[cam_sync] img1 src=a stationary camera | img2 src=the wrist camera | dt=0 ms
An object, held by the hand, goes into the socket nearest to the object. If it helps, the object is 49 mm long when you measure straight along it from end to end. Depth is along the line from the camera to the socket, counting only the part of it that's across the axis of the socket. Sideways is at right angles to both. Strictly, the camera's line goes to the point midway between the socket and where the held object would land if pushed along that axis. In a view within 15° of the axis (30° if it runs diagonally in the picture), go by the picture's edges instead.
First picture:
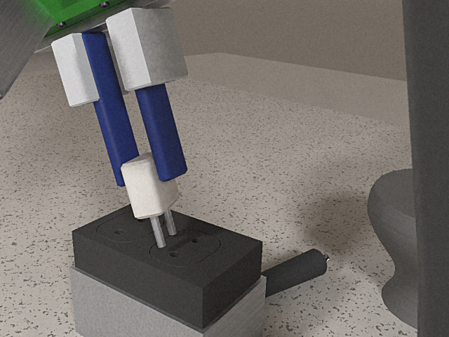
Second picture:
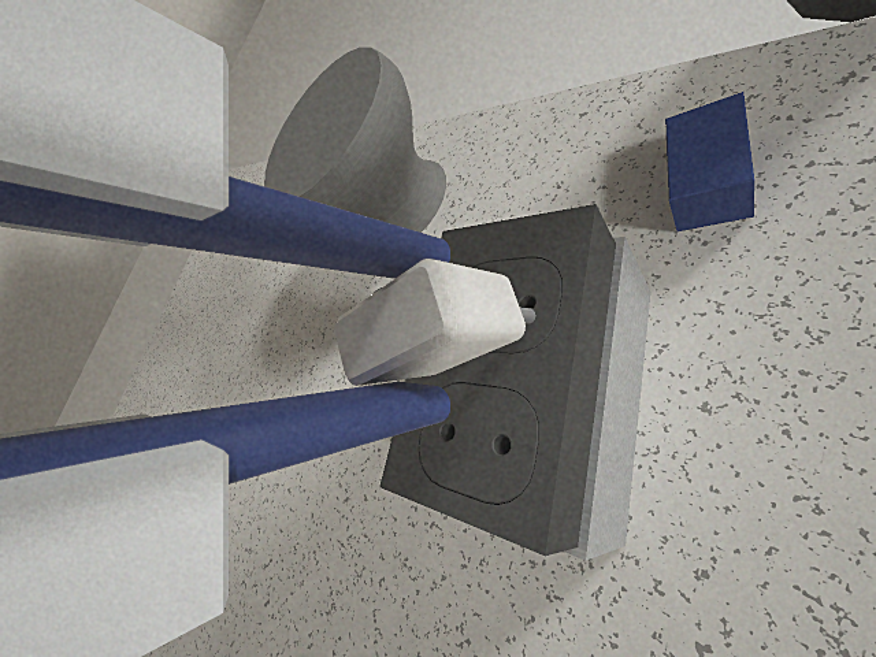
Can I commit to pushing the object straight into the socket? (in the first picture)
No. Swing the object's tail end 14.3° right and 12.5° towards the camera, pivoting on its tip. Twist it 23.1° clockwise, as seen from its tail end. Shift the object 0.010 m right and 0.003 m towards the camera. Then slide it straight in.

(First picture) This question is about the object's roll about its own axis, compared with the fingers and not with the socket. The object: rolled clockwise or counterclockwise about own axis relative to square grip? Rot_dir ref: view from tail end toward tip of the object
counterclockwise
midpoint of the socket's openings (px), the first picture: (185, 247)
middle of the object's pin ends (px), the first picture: (167, 240)
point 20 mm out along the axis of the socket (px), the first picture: (185, 214)
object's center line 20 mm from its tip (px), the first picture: (158, 206)
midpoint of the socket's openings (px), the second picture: (499, 304)
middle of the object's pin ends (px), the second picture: (501, 328)
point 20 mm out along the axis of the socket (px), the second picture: (465, 277)
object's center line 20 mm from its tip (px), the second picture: (463, 328)
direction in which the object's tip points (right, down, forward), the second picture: [0.64, 0.00, 0.77]
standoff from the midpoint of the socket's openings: 0.003 m
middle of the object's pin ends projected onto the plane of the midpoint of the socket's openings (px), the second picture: (506, 331)
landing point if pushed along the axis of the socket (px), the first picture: (168, 245)
